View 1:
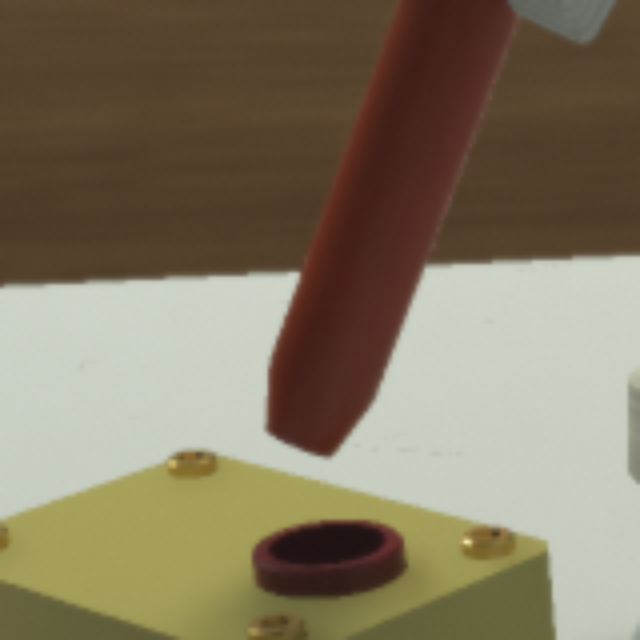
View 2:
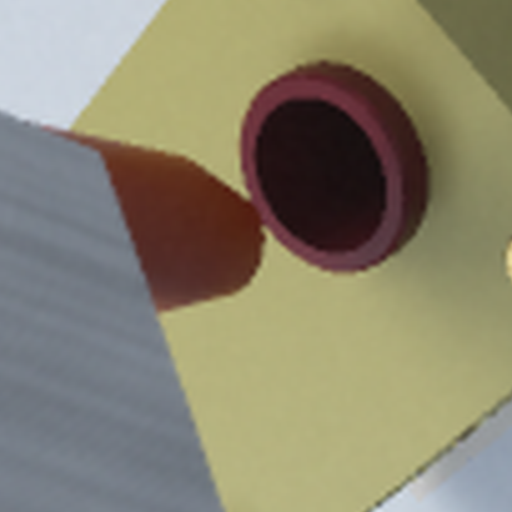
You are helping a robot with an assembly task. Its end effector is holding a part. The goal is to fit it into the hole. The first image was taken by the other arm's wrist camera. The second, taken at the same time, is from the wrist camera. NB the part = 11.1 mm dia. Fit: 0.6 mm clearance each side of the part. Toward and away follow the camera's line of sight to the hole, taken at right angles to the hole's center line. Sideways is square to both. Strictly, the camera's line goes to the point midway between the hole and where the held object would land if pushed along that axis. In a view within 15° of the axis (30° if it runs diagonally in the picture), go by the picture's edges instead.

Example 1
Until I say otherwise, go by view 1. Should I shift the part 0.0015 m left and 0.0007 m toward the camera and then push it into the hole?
No. That move goes the wrong way. Swing the part's tail end 27 degrees left and 5 degrees toward the camera, pivoting on its tip. Shift the part 0.0015 m right and 0.0007 m toward the camera. Then push it straight in.
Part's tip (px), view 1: (299, 442)
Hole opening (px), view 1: (327, 544)
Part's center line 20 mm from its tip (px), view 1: (369, 253)
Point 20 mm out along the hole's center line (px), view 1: (302, 351)
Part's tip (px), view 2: (227, 245)
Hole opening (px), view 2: (319, 175)
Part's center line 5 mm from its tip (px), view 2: (178, 236)
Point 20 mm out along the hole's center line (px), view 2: (148, 274)
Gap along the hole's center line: 0.0107 m
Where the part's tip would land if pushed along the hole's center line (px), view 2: (314, 194)
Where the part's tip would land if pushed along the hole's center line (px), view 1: (312, 543)

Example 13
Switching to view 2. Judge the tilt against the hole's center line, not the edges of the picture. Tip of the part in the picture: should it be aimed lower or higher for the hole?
higher

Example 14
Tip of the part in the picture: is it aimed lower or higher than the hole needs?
lower
